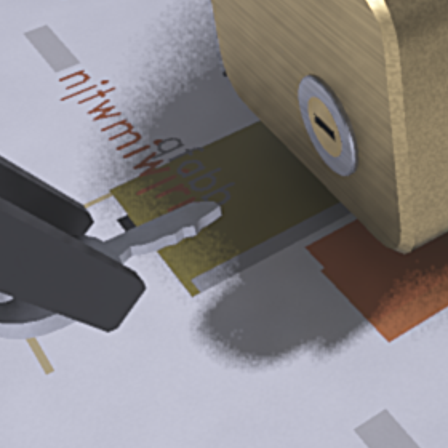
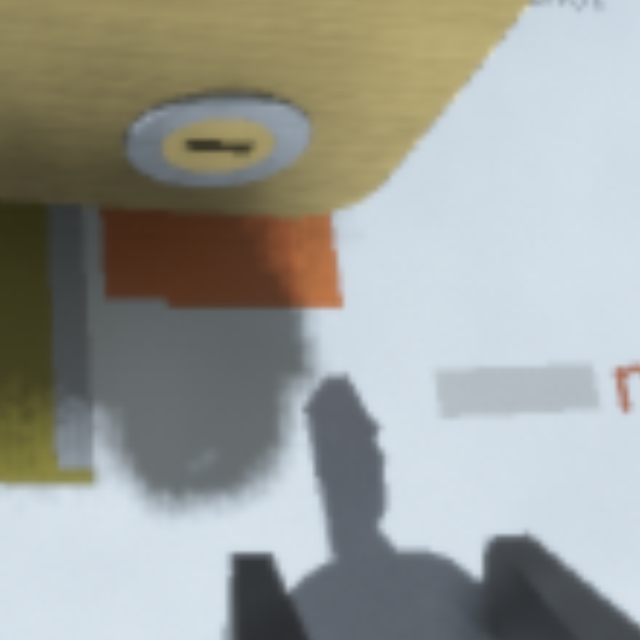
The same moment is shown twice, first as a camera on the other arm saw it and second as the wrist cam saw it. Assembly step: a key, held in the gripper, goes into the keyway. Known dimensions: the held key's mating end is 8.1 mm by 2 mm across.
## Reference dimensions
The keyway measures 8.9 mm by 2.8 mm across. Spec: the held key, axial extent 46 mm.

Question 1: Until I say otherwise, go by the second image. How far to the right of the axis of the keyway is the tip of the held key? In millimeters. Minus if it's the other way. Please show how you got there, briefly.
Tip at (334, 378), keyway at (218, 146)
Gap along the axis ≈ 30.6 mm
Pushed straight in, it lands at (310, 144)
Its miss has a component of 91.8 px to the right
Scale that way ≈ 8.06 px/mm
Offset = 91.8 / 8.06 = 11.4 mm
Answer: 11.4
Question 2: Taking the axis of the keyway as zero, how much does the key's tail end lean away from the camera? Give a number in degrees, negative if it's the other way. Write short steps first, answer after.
If it were straight, the key would be seen about 72° from end-on
It's seen about 69° from end-on
Its tail end leans 72 - 69 = 3° nearer to the camera, so its tip points further from the camera
Answer: -3
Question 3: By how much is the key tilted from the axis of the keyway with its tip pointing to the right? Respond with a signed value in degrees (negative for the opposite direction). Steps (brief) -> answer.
Tip at (334, 378)
30 mm back along its center line: (381, 628)
If it were straight, that would be at (354, 634)
The difference has a component of 27.0 px to the right
At about 9.33 px/mm, that's 27.0 / 9.33 = 2.9 mm
Its tail end leans asin(2.9 / 30) = 6° that way, so its tip points to the left
Answer: -6
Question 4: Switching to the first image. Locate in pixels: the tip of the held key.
(217, 208)
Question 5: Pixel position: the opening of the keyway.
(324, 126)
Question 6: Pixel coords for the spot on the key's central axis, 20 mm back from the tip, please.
(121, 251)
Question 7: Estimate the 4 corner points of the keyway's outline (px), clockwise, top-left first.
(313, 111), (334, 131), (335, 142), (314, 122)
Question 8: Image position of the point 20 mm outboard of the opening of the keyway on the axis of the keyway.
(241, 164)
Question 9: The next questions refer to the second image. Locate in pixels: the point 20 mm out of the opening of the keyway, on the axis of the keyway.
(229, 296)
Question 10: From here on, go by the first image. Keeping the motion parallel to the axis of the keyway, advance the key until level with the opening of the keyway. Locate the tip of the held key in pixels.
(351, 145)
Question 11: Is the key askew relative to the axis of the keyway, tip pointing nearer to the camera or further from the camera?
further
